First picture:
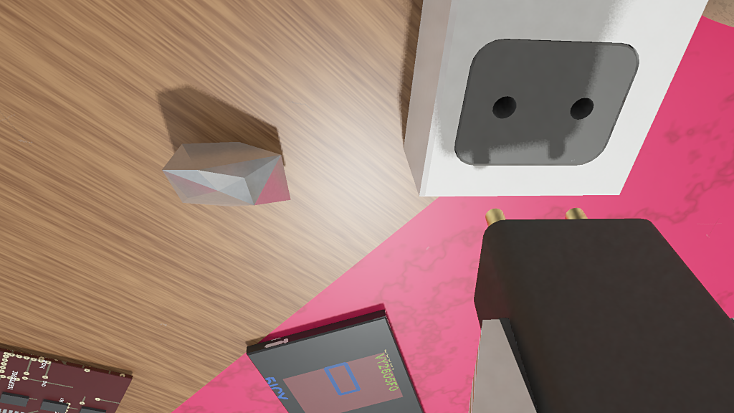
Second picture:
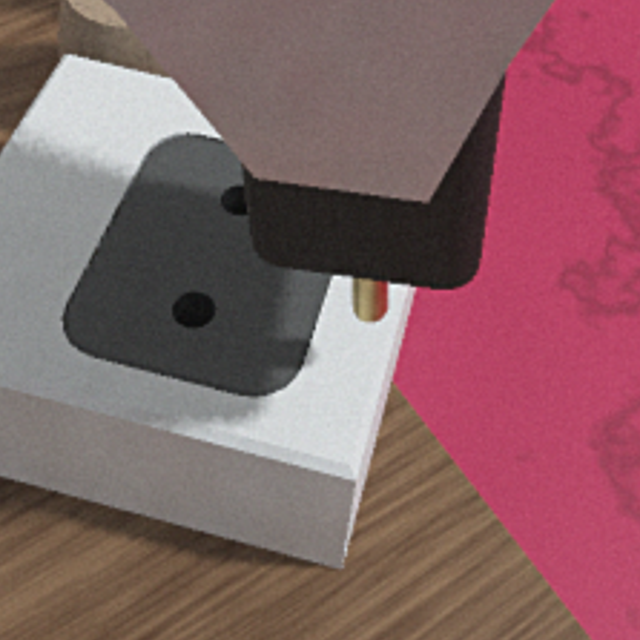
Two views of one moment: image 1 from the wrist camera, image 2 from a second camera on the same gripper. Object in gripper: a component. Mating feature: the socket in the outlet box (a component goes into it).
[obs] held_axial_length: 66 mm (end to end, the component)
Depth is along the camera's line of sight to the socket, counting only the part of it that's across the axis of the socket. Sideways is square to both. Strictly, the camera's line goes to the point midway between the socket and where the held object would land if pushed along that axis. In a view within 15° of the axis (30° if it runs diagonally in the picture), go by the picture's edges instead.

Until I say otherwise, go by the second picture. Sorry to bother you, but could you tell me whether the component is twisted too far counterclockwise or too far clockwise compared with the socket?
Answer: Counterclockwise
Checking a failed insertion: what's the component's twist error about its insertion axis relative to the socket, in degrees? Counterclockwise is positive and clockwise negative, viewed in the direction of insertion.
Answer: 4°
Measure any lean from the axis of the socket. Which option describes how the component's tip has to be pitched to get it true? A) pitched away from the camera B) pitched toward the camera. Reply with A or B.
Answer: B
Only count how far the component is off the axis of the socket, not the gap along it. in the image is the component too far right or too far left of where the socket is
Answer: too far right
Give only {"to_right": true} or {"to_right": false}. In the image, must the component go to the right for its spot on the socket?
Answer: {"to_right": false}
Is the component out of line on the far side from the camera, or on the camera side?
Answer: On the camera side, 5.7 mm.
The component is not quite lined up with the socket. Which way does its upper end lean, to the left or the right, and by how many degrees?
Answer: To the left, 5°
